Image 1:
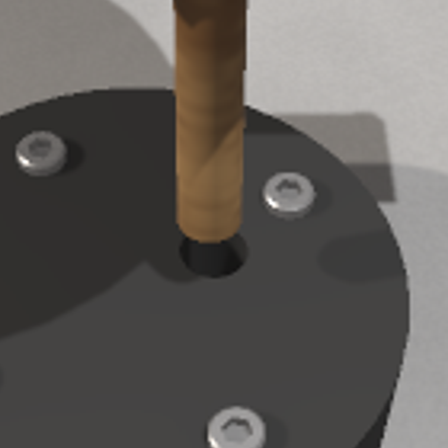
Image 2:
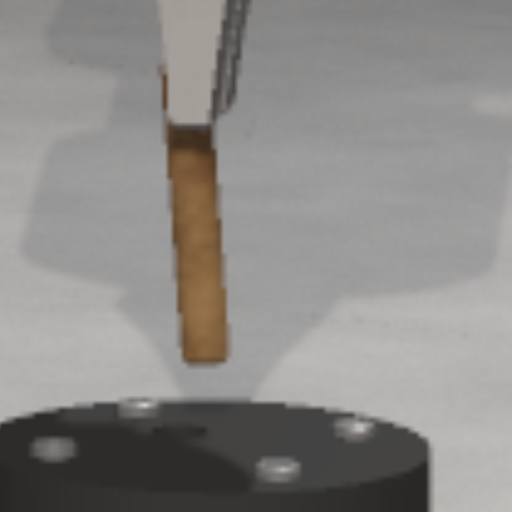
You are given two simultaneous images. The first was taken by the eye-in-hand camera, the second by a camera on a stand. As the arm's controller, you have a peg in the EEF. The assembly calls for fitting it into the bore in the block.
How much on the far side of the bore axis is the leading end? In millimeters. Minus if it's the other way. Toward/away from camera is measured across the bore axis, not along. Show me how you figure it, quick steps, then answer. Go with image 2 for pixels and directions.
Image 2: leading end at x=206, y=362, bore at x=179, y=429
Image 1: leading end at x=209, y=224, bore at x=214, y=249
Let g be the gap along the axis, d the offset away from image 2's camera, and s the offset to the right in image 2
s ≈ 3.1 mm
In image 2 it looks 8.1 mm out along the axis: 0.98 g + 0.2 d = 8.1
In image 1 it looks -0.5 mm across the axis (right is positive): 0.98 d + 0.19 s = -0.5
Solving: g = 8.5 mm, d = -1.1 mm
=> -1.1
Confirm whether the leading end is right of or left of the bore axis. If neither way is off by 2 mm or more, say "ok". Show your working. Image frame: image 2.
Leading end at x=206, y=362, bore at x=179, y=429
Gap along the axis ≈ 8.5 mm
Pushed straight in, it lands at x=205, y=431
Its miss has a component of 25.8 px right
Scale that way ≈ 8.25 px/mm
Offset = 25.8 / 8.25 = 3.1 mm
=> right
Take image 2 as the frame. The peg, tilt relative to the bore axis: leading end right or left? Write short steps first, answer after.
Leading end at x=206, y=362
20 mm back along its center line: x=194, y=198
If it were straight, that would be at x=209, y=198
The difference has a component of 14.6 px left
At about 8.32 px/mm, that's 14.6 / 8.32 = 1.8 mm
Its top leans asin(1.8 / 20) = 5° that way, so its leading end points right
=> right
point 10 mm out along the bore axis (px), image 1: x=216, y=186
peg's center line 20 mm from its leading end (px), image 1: x=210, y=58
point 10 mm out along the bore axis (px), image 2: x=180, y=347
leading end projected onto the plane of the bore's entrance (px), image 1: x=208, y=276
